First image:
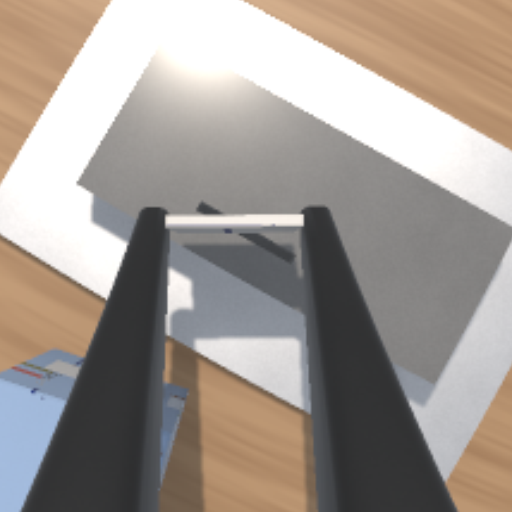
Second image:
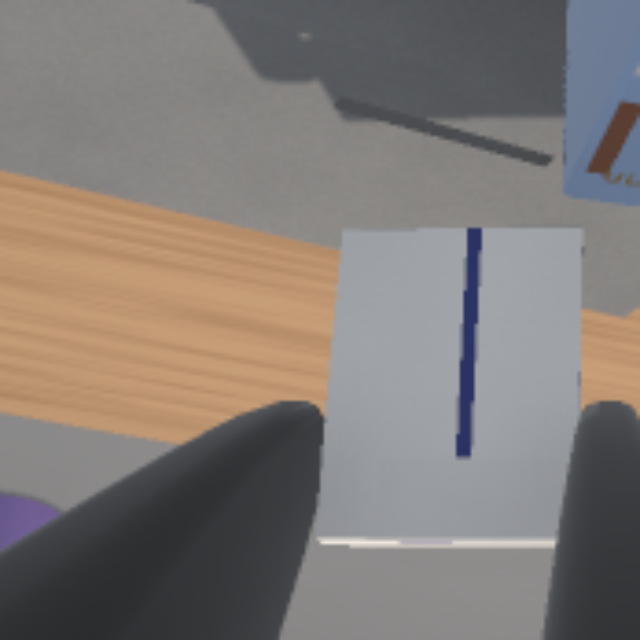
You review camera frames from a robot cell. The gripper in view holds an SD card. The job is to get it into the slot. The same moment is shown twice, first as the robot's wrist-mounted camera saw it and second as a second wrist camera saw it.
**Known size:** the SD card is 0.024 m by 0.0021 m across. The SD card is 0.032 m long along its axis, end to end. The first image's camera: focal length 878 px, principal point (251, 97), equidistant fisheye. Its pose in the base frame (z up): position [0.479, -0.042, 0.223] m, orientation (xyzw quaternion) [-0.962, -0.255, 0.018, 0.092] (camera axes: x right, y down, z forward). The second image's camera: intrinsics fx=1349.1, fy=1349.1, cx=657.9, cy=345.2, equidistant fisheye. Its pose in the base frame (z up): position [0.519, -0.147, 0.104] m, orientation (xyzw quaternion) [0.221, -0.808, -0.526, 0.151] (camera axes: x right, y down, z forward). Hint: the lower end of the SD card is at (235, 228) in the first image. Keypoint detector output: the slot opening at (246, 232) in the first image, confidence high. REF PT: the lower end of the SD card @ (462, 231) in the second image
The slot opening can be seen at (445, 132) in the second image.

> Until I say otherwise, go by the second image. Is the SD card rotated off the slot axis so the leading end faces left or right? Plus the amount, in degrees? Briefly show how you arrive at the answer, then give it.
Leading end at (462, 231)
30 mm back along its center line: (447, 522)
If it were straight, that would be at (447, 522)
The difference has a component of 0.0 px right
At about 10.95 px/mm, that's 0.0 / 10.95 = 0.0 mm
Its back end leans asin(0.0 / 30) = 0° that way
=> 0°
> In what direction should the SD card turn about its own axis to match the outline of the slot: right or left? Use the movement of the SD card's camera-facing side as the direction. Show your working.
Across its leading end, its midline runs from (345, 233) to (582, 230)
Matched to the slot, that would run from (349, 203) to (569, 258)
So it's rolled about 30° left
=> Right
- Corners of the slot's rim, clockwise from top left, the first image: (201, 200), (296, 254), (291, 264), (195, 210)
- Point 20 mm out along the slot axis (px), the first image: (247, 229)
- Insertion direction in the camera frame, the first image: [-0.01, 0.19, 0.98]
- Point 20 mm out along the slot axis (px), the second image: (433, 307)
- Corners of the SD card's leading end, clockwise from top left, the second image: (343, 228), (582, 225), (583, 235), (347, 238)
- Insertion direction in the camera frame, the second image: [-0.01, -0.92, 0.40]
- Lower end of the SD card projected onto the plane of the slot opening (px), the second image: (468, 135)
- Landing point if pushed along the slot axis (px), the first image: (235, 229)
